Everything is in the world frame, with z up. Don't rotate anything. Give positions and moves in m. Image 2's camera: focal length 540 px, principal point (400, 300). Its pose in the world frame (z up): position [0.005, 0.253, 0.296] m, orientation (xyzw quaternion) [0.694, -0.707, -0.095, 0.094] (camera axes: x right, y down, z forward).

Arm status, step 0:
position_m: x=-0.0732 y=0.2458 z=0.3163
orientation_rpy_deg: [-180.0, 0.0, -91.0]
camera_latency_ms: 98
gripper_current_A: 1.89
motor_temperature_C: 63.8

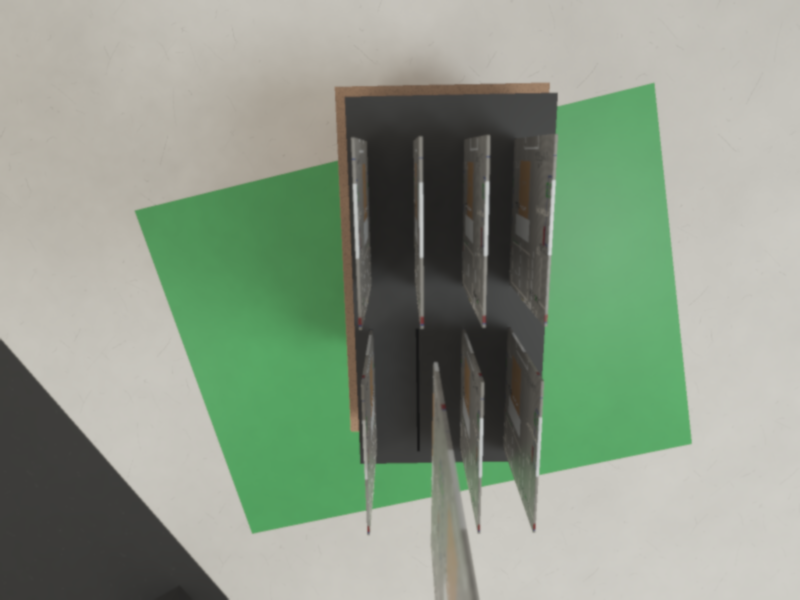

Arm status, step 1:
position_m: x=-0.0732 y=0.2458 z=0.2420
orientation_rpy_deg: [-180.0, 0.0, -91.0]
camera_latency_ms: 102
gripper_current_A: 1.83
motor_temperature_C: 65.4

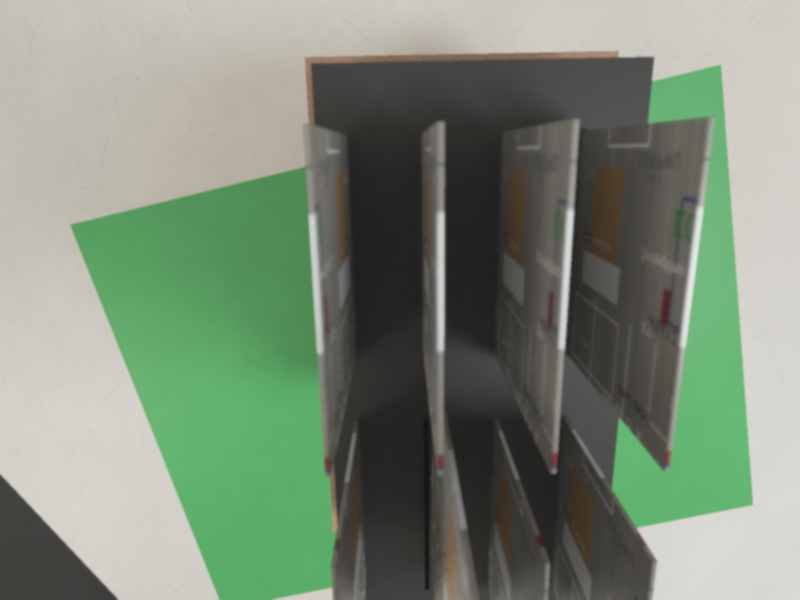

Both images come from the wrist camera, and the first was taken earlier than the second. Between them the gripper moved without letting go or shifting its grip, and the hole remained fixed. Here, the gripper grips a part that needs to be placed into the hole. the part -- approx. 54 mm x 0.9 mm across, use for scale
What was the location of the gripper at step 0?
x=-0.0732 y=0.2458 z=0.3163
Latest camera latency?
102 ms
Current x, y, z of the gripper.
x=-0.0732 y=0.2458 z=0.2420
